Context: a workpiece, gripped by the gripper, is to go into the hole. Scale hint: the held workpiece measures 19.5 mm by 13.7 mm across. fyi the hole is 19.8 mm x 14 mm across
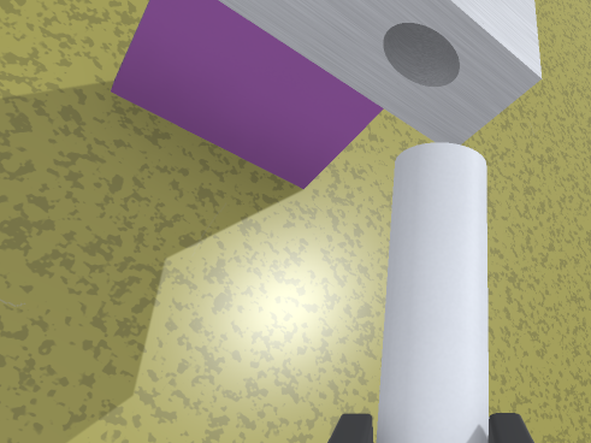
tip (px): (440, 165)
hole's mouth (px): (422, 56)
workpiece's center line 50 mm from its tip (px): (434, 387)
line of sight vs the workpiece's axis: 49°
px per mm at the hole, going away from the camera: 3.8
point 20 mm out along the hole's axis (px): (420, 121)
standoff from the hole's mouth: 30.0 mm
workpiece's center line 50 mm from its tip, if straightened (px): (439, 384)
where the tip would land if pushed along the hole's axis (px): (441, 66)
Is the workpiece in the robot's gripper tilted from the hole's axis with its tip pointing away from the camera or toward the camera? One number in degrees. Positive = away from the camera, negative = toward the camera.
-2
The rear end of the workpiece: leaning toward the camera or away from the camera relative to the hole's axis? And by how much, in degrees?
away, 2°
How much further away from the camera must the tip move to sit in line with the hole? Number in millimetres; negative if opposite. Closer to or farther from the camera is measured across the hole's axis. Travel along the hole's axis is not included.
-2.5
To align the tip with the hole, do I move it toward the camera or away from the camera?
toward
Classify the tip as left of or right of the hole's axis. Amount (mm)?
right, 4.4 mm
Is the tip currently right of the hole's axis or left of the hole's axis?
right
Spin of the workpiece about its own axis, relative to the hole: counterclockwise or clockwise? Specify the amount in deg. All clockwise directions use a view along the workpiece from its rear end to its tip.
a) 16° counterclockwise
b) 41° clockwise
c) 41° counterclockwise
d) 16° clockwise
c
